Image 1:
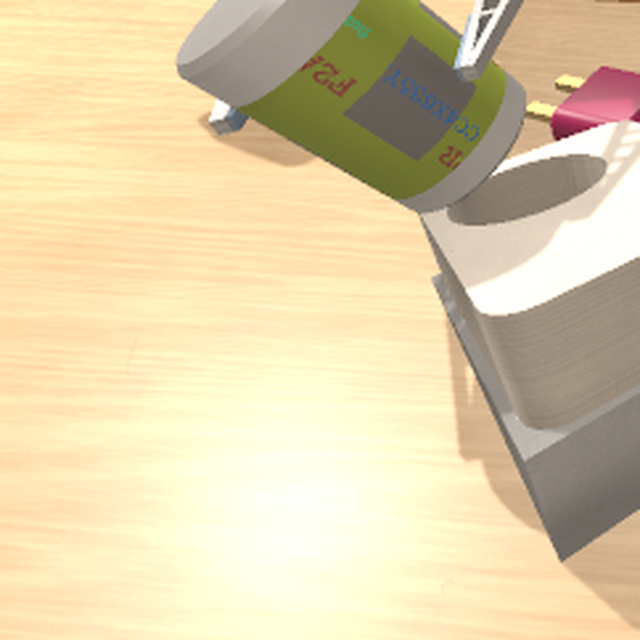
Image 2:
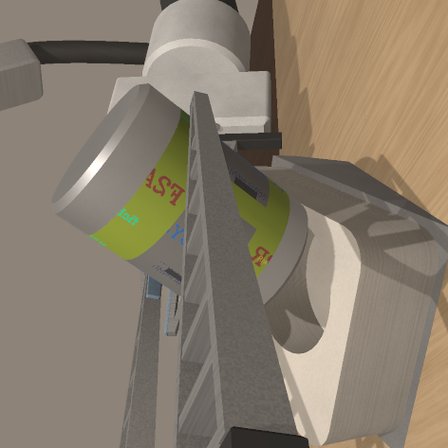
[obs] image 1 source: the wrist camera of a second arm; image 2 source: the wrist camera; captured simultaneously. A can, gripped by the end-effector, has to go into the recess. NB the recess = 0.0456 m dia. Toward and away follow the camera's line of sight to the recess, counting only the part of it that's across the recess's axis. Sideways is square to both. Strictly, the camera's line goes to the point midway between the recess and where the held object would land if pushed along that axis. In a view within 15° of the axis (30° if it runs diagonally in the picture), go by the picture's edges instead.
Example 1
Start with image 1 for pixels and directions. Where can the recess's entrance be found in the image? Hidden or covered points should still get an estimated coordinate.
[529, 186]

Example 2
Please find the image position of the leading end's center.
[470, 146]

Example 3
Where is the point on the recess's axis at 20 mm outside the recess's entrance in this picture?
[508, 122]

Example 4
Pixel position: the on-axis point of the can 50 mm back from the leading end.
[303, 30]

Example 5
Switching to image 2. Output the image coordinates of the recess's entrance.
[289, 284]

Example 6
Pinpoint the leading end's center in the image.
[260, 262]

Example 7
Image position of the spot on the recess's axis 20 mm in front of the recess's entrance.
[236, 288]

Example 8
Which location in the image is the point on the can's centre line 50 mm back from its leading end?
[132, 170]

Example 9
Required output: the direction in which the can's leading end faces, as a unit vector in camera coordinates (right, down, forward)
[0.76, 0.56, 0.32]

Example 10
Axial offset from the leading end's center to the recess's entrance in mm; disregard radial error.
15.8 mm

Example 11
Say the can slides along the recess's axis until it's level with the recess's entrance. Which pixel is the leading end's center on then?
[302, 260]

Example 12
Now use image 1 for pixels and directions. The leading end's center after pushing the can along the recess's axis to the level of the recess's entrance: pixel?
[487, 196]

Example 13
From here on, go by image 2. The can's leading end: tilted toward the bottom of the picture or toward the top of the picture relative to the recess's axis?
Down

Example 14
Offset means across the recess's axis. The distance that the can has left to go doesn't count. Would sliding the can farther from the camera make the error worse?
No

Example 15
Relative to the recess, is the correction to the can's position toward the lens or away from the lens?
Away from the lens

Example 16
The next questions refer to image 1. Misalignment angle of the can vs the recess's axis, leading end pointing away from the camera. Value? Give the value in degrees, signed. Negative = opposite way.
+16

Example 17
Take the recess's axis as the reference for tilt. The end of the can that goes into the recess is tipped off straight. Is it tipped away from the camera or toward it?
away
